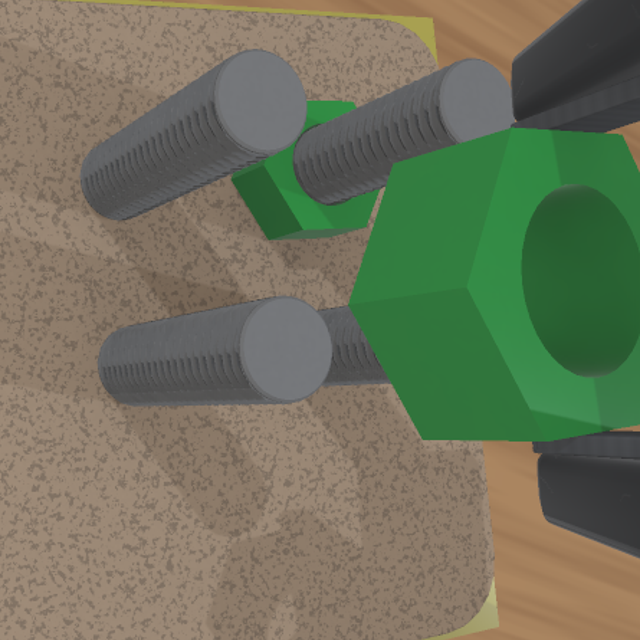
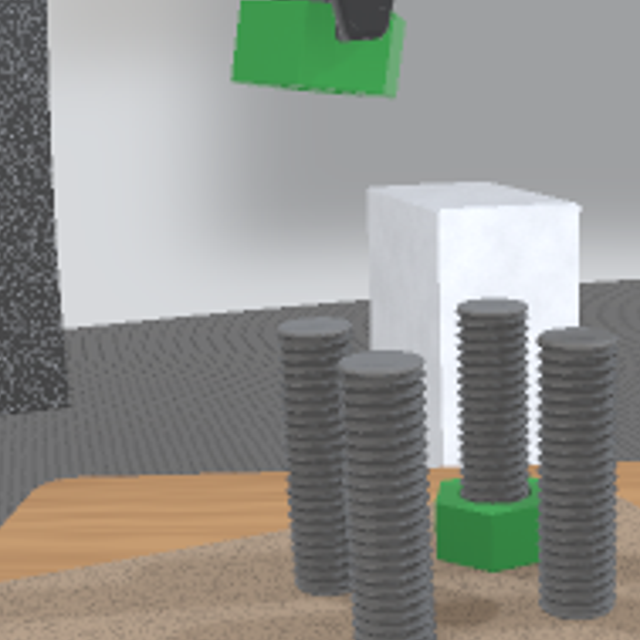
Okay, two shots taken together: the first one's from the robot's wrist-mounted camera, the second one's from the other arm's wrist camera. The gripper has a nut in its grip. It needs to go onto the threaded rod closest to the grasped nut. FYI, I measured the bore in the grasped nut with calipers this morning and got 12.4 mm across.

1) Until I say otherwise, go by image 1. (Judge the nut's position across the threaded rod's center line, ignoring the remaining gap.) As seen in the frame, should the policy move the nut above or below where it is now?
Below
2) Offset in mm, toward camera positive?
7 mm
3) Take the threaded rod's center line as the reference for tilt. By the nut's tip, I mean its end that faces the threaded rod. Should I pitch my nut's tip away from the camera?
Yes.
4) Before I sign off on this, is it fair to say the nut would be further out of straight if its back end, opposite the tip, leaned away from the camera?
Yes
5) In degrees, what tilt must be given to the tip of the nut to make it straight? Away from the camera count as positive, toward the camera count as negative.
+8°
